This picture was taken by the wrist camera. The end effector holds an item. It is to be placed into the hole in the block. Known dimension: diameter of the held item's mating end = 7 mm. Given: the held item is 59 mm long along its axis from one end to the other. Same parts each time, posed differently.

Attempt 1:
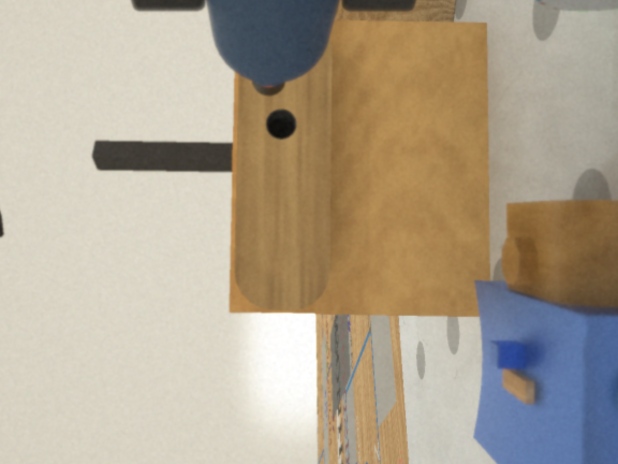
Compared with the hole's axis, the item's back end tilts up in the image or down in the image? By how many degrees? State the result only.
3.7 deg up

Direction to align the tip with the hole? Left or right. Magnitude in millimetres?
2.9 mm right

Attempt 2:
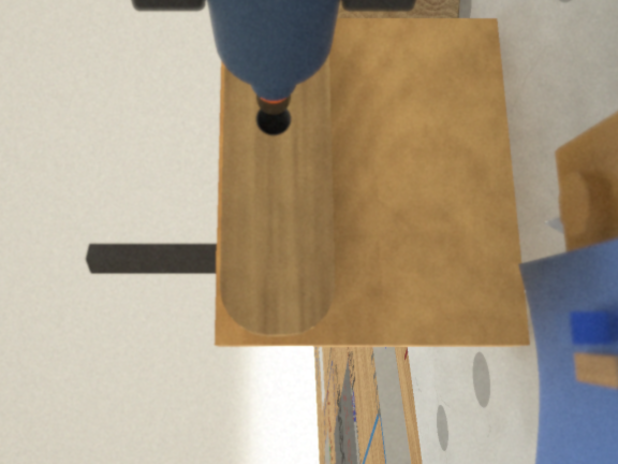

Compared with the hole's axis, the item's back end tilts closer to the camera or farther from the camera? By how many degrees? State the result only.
0.0 deg

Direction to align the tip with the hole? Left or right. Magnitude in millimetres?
0.0 mm

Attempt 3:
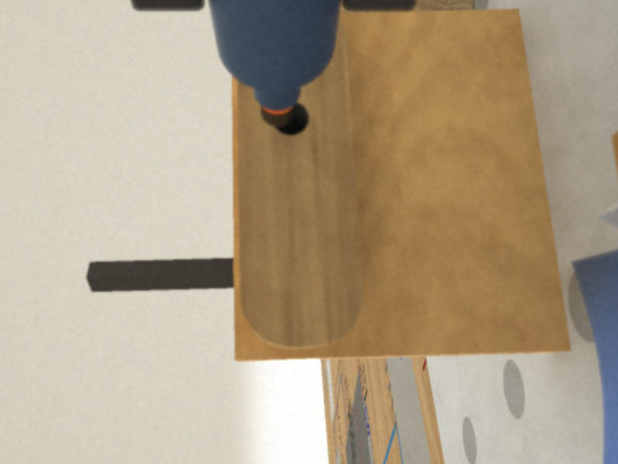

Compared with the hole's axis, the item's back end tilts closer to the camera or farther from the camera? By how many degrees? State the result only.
3.1 deg farther

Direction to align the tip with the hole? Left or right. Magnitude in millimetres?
2.7 mm right

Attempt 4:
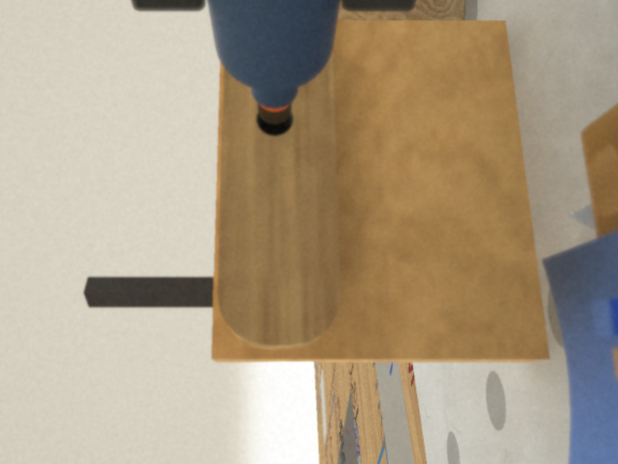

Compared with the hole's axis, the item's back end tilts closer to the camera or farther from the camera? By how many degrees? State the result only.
0.2 deg farther

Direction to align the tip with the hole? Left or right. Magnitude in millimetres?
0.0 mm

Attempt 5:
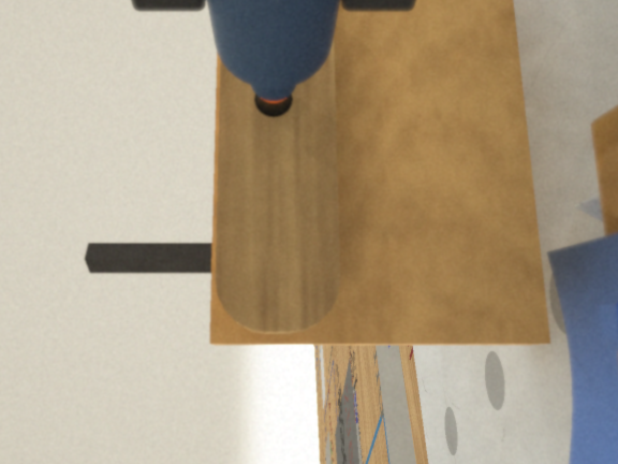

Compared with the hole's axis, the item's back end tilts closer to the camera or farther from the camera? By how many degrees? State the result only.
0.0 deg

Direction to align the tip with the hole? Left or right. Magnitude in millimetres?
0.0 mm

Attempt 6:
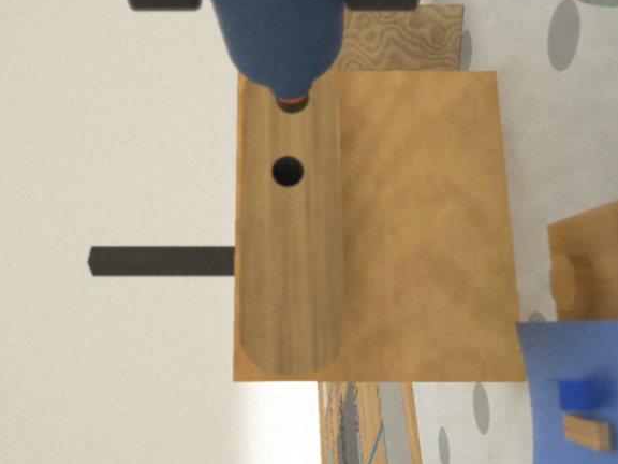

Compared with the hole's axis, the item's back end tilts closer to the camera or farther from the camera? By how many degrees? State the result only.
0.5 deg closer

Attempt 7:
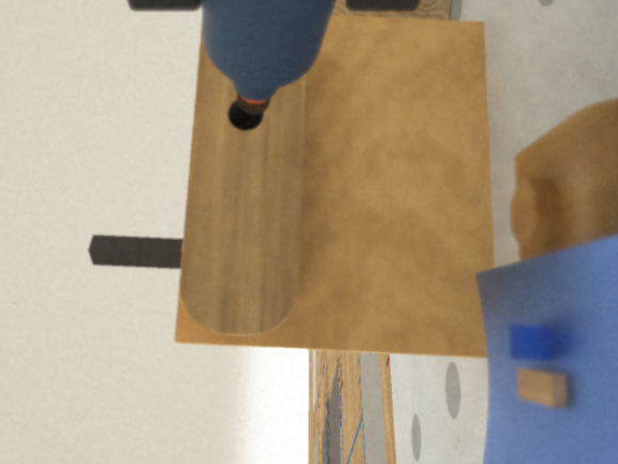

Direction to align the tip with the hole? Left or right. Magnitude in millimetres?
1.9 mm left

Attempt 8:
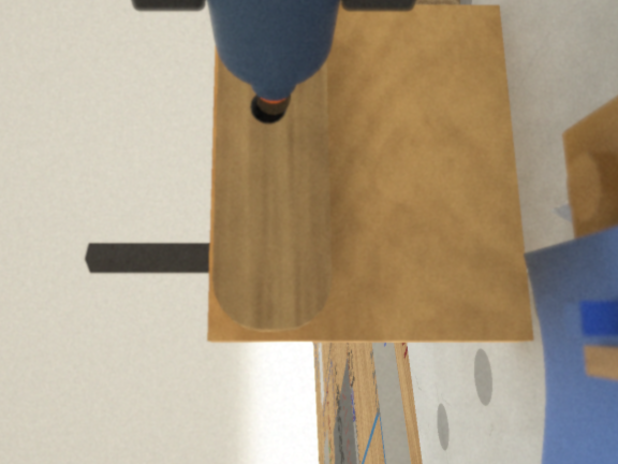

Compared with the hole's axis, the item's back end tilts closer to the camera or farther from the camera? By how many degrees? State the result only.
0.0 deg

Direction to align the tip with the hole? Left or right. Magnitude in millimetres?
1.1 mm left
